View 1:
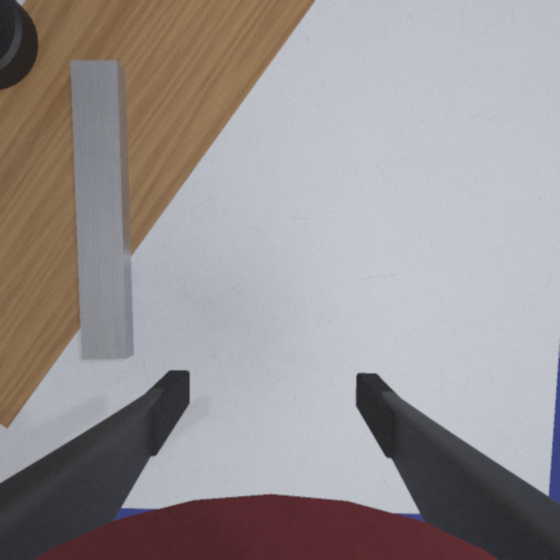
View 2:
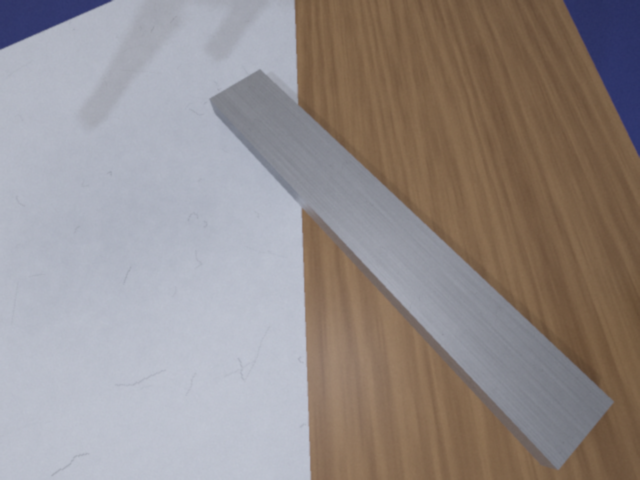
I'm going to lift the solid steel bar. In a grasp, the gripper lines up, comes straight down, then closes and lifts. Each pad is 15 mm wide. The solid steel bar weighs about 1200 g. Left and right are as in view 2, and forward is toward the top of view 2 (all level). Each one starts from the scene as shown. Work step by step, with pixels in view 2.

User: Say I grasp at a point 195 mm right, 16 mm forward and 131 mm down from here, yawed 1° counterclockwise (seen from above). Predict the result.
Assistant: Open fingertips: [317, 270] and [422, 188]
Their height above the table: 8 mm
Way in: clear.
The fingers overlap it by 6 mm from their tips.
Width at the pads: 41 mm
Once gripped, the pads press on it head-on.
Weight: about 1200 g
Center of mass: [372, 227], 1 mm horizontally from the middle of where it's gripped
The pads can hold that.
Answer: It's held firmly, and lifts cleanly.

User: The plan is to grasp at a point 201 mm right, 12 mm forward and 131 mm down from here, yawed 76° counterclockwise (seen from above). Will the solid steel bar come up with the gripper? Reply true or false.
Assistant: Open fingertips: [352, 178] and [419, 297]
Their height above the table: 7 mm
Way in: a finger hits the solid steel bar at [417, 318].
Answer: false
